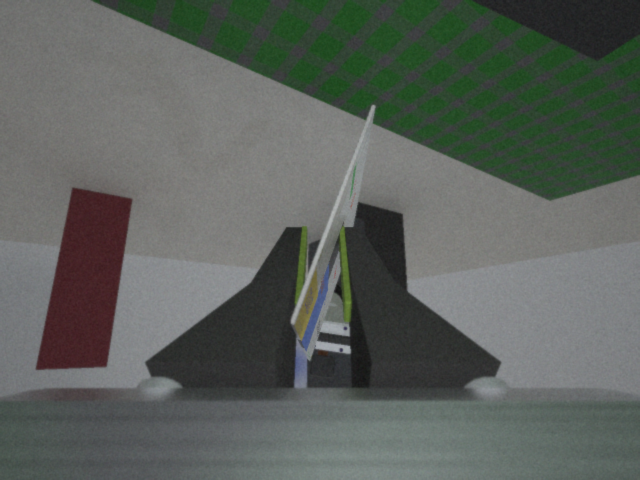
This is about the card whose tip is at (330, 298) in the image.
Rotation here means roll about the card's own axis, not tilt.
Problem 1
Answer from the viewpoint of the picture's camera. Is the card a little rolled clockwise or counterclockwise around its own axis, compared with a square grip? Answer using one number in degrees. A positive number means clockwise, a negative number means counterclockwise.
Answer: 19
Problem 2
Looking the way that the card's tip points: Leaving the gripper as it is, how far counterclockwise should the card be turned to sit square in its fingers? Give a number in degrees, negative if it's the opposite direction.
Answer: 19
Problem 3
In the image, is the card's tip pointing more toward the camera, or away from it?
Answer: Away
